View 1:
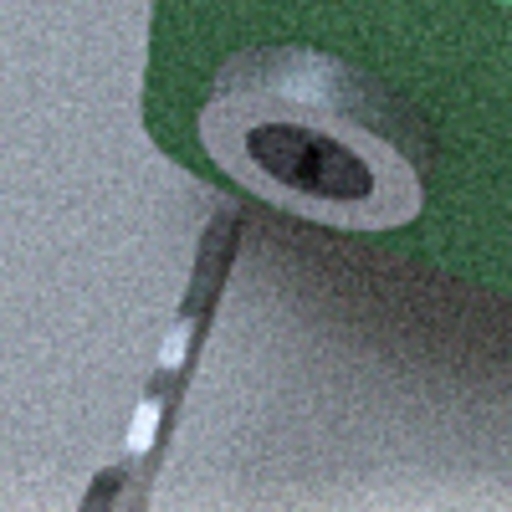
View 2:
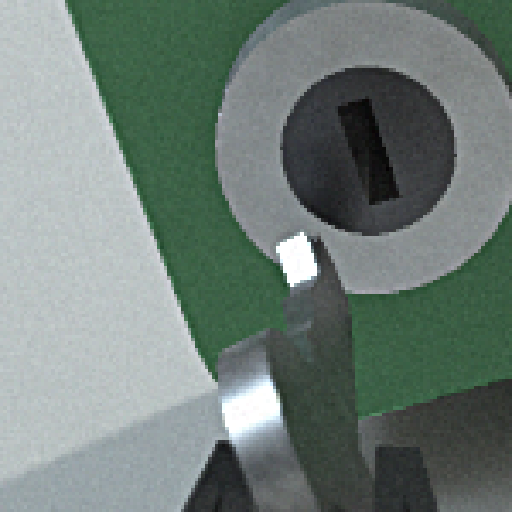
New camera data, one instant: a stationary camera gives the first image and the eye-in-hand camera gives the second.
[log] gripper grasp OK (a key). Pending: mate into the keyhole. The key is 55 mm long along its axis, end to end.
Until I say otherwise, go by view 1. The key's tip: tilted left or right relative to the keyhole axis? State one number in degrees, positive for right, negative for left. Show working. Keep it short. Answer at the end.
Tip at (232,206)
30 mm back along its center line: (142,453)
If it were straight, that would be at (129,448)
The difference has a component of 14.2 px right
At about 9.76 px/mm, that's 14.2 / 9.76 = 1.5 mm
Its rear end leans asin(1.5 / 30) = 3° that way, so its tip points left
So: -3
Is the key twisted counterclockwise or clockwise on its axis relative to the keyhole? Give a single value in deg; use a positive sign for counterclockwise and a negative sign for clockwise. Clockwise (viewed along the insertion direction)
9
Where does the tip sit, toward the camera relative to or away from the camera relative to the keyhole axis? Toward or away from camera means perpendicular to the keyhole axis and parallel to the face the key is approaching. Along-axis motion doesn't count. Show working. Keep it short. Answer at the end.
View 1: tip at (232,206), keyhole at (309,162)
View 2: tip at (312,252), keyhole at (368,152)
Let g be the gap along the axis, d the offset away from view 1's camera, and s the offset to the right in view 1
s ≈ -5.7 mm
In view 1 it looks 7.4 mm out along the axis: 0.89 g + 0.45 d = 7.4
In view 2 it looks 8.3 mm out along the axis: 0.32 g + 0.92 d - 0.22 s = 8.3
Solving: g = 5.4 mm, d = 5.8 mm
So: Away
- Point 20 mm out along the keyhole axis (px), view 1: (243,322)
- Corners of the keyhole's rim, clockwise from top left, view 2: (335,106), (368,96), (401,196), (368,206)
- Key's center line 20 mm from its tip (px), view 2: (316,348)
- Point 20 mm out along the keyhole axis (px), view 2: (365,240)
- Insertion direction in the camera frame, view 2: [-0.03, -0.48, 0.88]
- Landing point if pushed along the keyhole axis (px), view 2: (314,228)
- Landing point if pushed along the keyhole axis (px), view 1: (250,163)
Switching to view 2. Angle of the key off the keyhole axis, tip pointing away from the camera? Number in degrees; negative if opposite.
1
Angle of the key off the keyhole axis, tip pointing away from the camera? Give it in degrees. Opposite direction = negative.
1
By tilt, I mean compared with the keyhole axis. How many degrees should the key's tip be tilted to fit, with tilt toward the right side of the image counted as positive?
3°
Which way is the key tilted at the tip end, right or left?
Left
